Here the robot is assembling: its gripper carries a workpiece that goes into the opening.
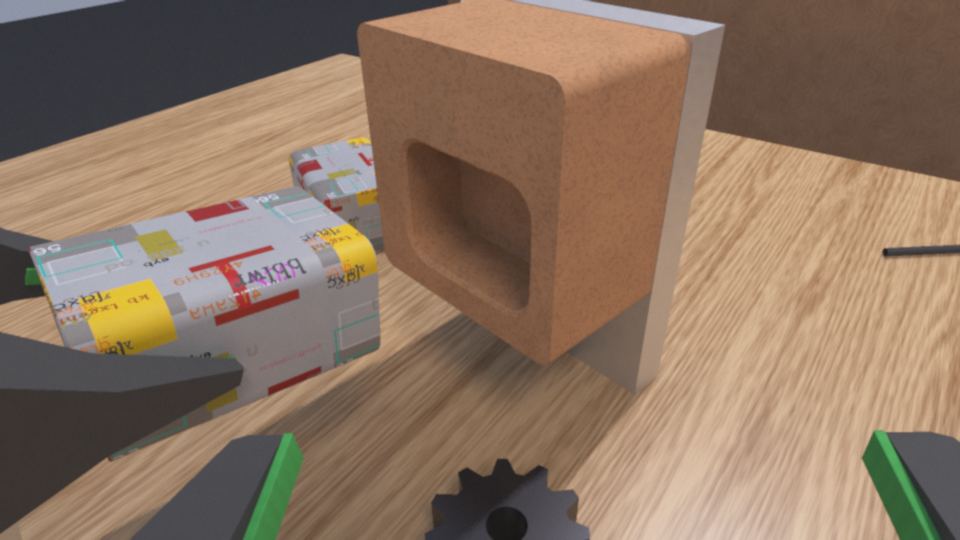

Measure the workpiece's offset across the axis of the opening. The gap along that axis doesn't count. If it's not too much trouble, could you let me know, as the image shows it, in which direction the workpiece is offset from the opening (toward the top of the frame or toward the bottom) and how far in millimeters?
Toward the top of the frame, 5.0 mm
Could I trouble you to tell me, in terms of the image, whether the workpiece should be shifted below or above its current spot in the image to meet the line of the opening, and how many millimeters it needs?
Below, 5.0 mm
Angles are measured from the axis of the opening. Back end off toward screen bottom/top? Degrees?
Toward screen top, 6°
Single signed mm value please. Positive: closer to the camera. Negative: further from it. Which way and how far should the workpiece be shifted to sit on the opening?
12.4
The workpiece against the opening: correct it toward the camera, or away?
toward the camera
